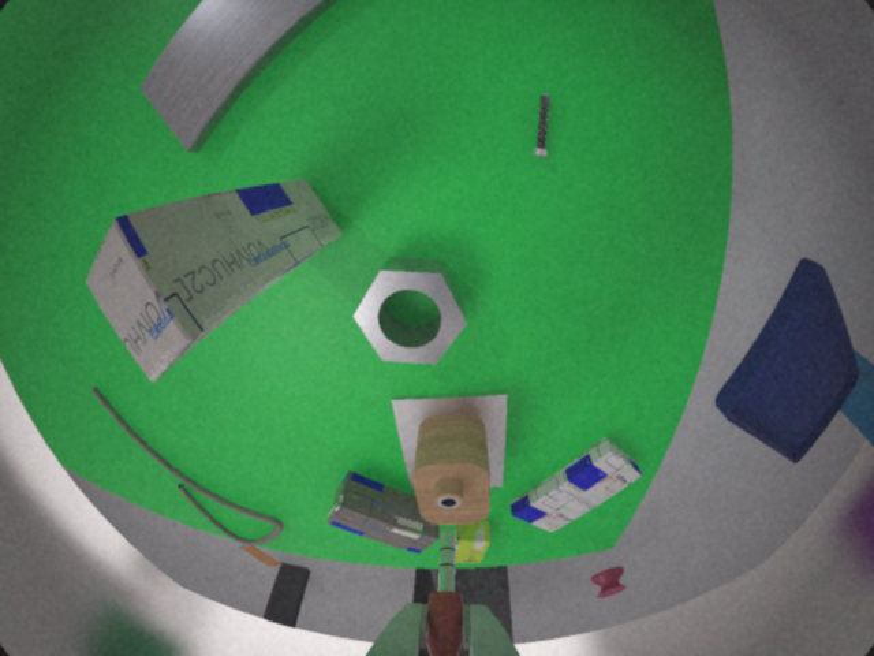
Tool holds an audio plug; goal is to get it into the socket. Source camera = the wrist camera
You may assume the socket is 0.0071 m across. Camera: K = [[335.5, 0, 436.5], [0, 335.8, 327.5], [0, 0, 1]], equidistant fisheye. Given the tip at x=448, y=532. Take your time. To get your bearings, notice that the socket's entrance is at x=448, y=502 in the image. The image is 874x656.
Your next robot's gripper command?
It's lined up and straight, so push it straight in.
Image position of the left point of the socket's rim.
x=441, y=502
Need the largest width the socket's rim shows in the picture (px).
16
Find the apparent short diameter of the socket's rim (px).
8
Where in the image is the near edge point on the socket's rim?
x=449, y=498
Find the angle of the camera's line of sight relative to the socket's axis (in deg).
56
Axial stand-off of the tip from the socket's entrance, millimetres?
15.9 mm
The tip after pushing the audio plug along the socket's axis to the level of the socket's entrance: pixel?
x=448, y=503
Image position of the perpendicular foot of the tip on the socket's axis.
x=448, y=532
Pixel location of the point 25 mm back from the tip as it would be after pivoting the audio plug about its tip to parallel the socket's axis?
x=446, y=584
